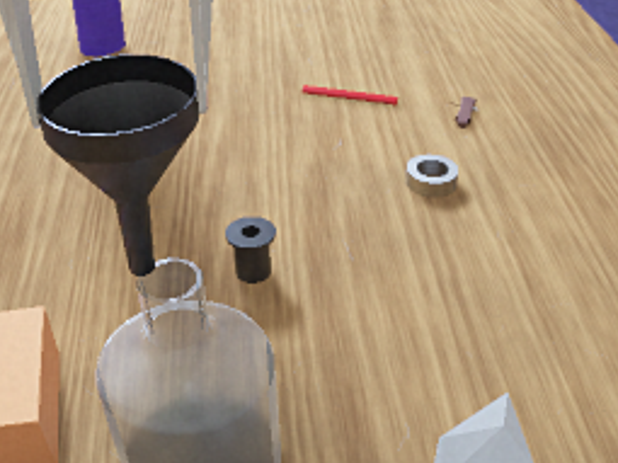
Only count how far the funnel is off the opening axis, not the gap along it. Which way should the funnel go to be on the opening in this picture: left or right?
right
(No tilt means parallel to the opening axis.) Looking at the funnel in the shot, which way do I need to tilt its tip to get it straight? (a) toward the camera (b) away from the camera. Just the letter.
a
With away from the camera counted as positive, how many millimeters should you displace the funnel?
-6.6 mm
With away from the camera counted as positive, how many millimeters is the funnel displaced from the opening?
6.6 mm
